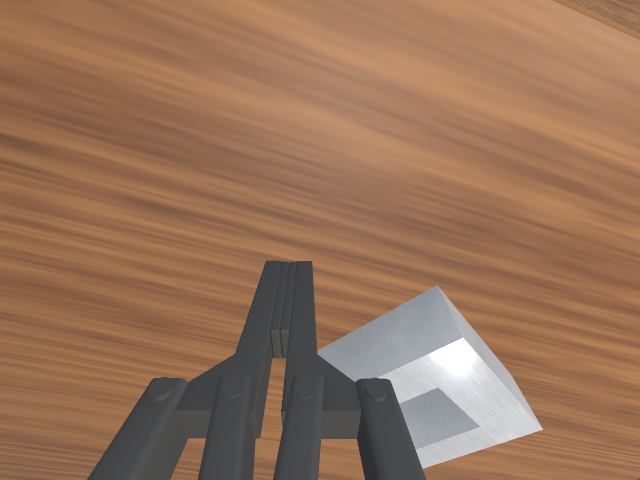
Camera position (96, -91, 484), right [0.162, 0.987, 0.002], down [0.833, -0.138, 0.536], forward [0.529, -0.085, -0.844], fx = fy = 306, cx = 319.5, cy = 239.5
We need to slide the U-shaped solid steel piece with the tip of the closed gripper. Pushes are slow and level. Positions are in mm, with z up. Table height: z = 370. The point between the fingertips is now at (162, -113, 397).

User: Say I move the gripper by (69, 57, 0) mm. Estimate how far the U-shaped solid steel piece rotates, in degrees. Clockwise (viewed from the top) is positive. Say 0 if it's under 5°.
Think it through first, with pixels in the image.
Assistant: The push goes from (289, 273) to (442, 372).
In the image, it goes mostly right.
The center of mass is at (434, 384). Projected to the push's height, it's at (440, 404).
The push's line passes above the center of mass.
Pushing right, above the center of mass, turns it clockwise.
Answer: 13

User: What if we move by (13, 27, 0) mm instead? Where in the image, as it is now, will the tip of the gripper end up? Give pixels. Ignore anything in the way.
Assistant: (367, 290)

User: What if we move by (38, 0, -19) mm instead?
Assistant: (309, 310)

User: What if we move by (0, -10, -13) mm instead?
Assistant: (266, 257)

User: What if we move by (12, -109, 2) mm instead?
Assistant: (32, 333)

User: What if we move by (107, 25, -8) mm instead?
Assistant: (375, 406)

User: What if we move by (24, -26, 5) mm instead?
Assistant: (237, 337)
